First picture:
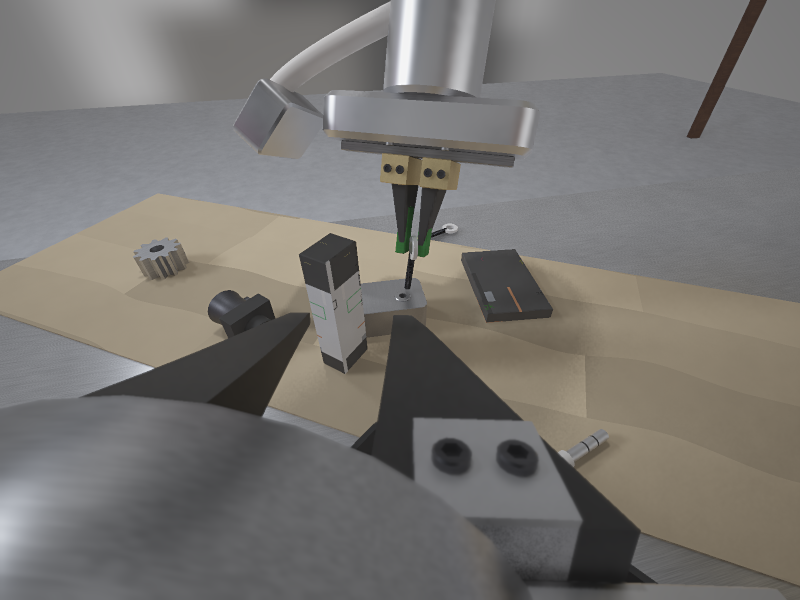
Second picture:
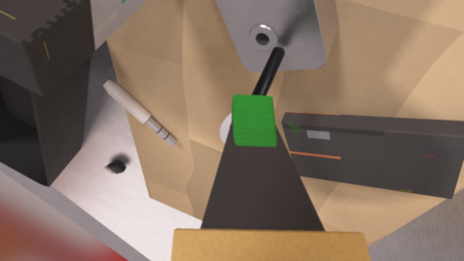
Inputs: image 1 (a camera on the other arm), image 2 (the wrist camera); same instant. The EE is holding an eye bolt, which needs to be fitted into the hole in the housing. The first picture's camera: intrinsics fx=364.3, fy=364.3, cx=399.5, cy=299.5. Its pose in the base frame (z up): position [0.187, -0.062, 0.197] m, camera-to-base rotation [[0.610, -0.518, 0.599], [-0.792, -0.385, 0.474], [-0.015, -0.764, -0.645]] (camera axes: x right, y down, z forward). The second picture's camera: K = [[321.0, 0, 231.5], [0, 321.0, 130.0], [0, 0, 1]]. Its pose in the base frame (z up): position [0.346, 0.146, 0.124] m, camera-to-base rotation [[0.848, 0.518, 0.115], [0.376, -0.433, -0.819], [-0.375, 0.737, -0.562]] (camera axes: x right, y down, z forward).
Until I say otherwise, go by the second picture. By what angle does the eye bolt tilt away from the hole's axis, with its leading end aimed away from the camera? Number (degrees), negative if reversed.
-7
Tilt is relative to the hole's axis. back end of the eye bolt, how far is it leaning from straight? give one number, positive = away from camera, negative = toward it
+7°
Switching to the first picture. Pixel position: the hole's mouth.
[402, 295]
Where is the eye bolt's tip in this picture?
[407, 287]
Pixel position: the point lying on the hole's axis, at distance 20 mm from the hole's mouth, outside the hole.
[402, 273]
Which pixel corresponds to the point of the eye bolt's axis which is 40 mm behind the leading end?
[413, 243]
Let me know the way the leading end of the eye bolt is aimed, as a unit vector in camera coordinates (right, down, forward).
[-0.10, 0.73, 0.67]
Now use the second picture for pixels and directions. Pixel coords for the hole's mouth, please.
[262, 39]
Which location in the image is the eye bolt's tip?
[279, 51]
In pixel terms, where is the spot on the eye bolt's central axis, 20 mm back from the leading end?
[260, 90]
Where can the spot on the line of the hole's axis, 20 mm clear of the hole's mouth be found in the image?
[243, 72]
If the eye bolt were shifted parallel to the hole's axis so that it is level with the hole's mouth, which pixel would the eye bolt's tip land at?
[280, 47]
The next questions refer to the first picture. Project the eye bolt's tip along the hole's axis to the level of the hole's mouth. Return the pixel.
[407, 289]
